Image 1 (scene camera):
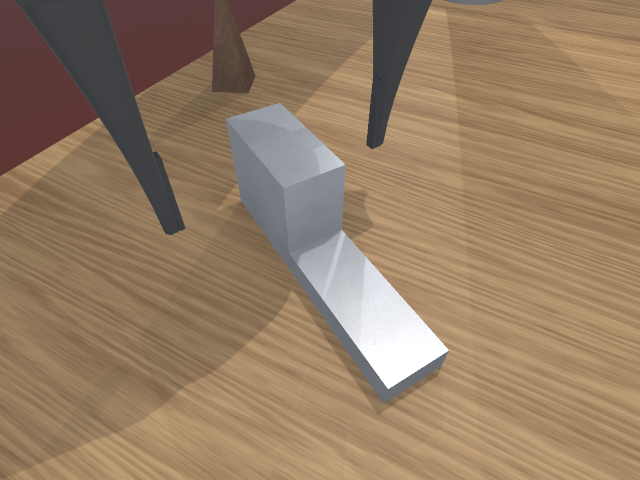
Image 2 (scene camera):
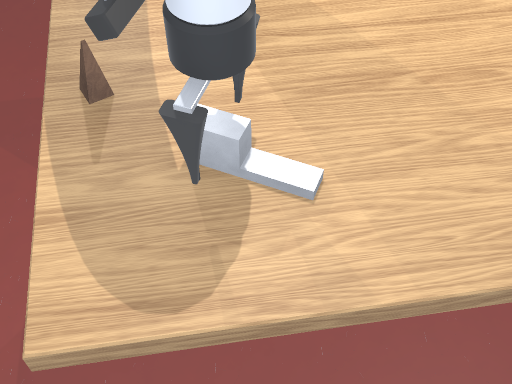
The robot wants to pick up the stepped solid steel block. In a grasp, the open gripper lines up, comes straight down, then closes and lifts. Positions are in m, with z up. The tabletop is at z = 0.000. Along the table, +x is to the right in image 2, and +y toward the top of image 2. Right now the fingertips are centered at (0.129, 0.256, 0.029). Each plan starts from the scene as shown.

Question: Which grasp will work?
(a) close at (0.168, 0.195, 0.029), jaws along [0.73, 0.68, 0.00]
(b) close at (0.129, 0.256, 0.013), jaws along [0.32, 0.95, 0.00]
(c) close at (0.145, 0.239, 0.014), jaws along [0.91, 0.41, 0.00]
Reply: (b)
